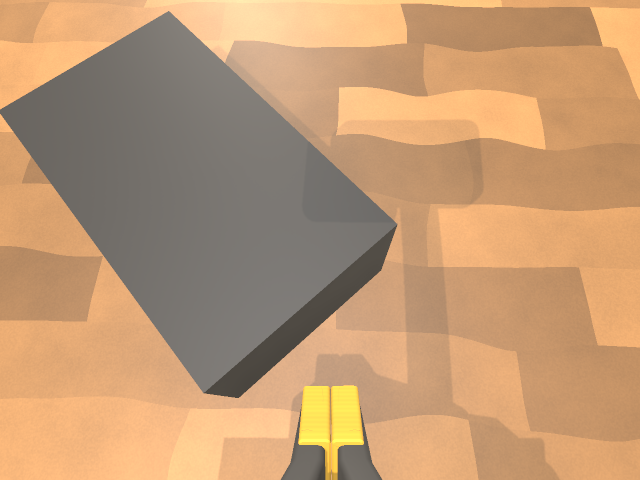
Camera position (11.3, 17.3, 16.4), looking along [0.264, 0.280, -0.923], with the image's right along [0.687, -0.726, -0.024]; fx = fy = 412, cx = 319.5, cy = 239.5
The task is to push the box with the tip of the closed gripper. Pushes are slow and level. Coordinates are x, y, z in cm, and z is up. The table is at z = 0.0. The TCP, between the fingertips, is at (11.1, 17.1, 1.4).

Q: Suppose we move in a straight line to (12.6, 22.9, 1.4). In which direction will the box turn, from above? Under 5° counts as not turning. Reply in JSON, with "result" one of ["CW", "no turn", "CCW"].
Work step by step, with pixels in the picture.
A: The push goes from (330, 419) to (246, 273).
In the picture, it goes mostly up.
The center of mass is at (202, 195). Projected to the push's height, it's at (208, 206).
The push's line passes through the center of mass.
Pushing up, through the center of mass, slides it with almost no turn.
Answer: {"result": "no turn"}

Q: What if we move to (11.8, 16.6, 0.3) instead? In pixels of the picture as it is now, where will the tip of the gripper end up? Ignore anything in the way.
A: (354, 414)

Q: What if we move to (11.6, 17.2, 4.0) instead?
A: (340, 405)
